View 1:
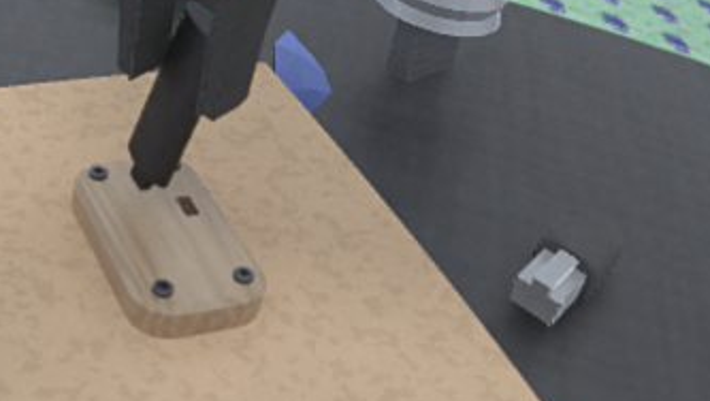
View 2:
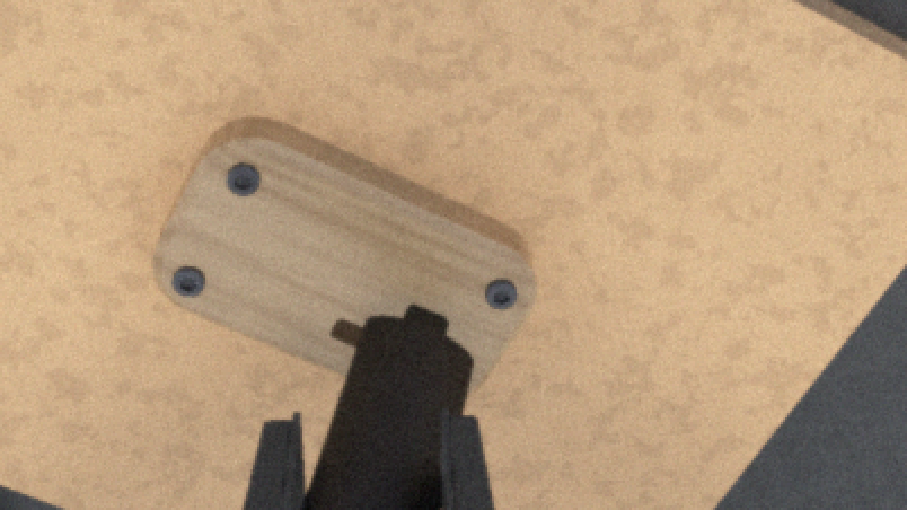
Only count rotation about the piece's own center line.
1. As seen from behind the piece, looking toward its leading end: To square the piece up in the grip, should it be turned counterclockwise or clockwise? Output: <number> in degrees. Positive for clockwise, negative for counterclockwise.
-21

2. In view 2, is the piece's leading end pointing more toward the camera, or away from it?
Away
